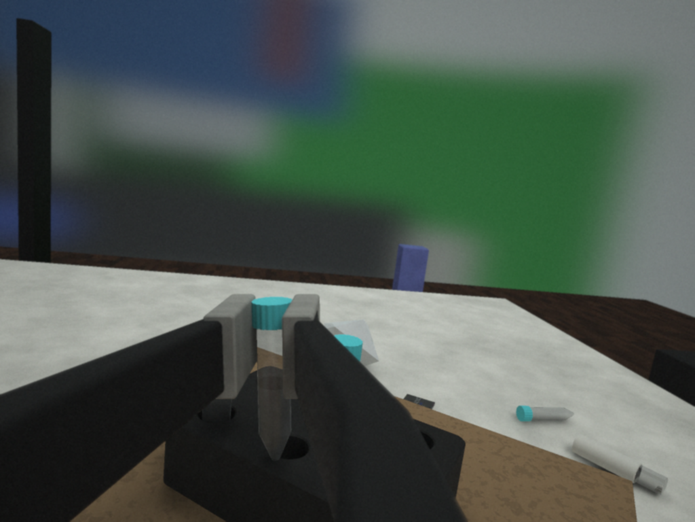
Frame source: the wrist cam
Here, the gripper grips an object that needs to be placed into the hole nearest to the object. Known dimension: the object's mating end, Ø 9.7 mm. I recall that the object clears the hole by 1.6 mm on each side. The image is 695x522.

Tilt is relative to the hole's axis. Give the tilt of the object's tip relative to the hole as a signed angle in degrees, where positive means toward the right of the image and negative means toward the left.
+7°

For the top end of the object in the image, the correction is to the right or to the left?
right

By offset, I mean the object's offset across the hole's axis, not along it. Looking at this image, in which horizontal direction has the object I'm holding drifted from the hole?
To the left.

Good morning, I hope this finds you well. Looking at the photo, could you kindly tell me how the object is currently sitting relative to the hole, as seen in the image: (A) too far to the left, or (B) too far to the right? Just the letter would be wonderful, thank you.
A

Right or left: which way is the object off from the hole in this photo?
It's off to the left.

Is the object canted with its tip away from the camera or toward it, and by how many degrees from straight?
Tip toward the camera, 4°

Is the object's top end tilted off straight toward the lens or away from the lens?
Away from the lens, 4 degrees.

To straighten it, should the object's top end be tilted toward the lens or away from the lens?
Toward the lens, 4 degrees.

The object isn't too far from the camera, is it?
No, it isn't.
